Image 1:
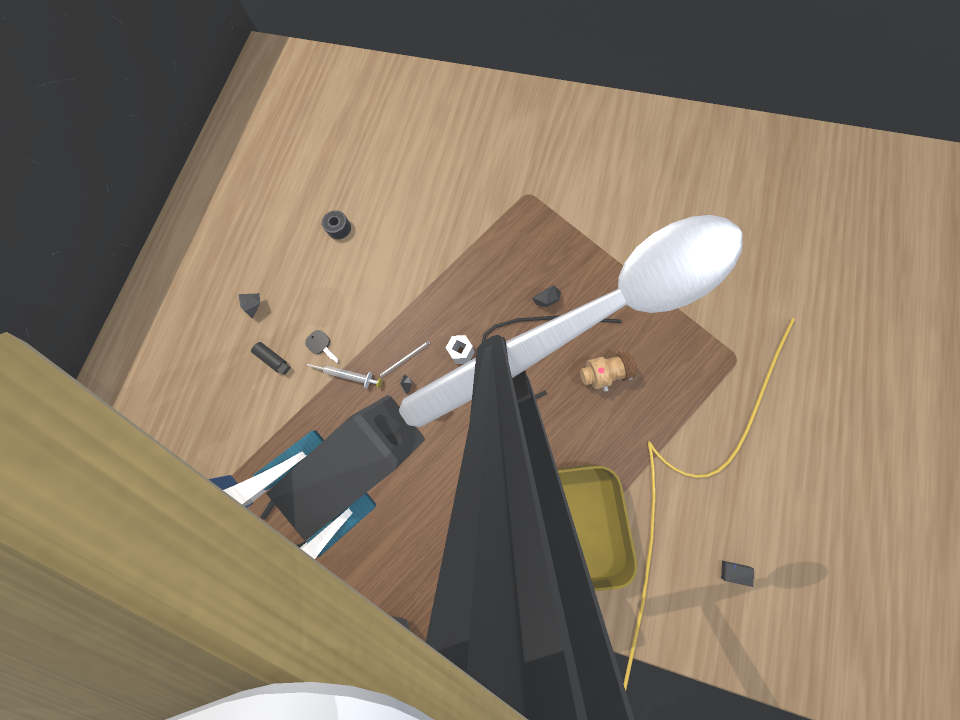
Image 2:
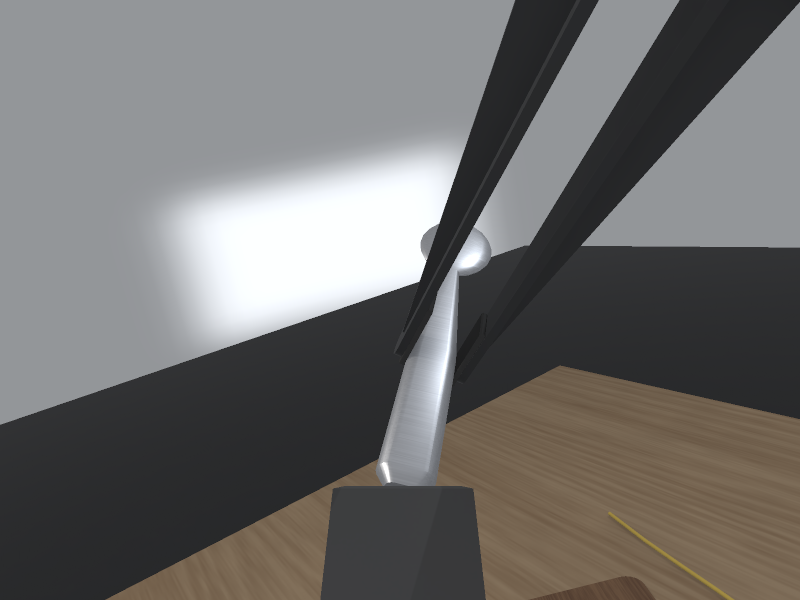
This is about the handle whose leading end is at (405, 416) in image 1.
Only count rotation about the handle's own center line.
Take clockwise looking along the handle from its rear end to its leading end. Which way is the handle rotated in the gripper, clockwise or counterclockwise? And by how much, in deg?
14° clockwise

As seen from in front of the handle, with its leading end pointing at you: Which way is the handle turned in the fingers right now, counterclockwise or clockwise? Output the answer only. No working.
Counterclockwise

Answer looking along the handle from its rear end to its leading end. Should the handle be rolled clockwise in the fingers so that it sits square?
No

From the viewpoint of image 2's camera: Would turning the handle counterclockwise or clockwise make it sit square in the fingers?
Clockwise
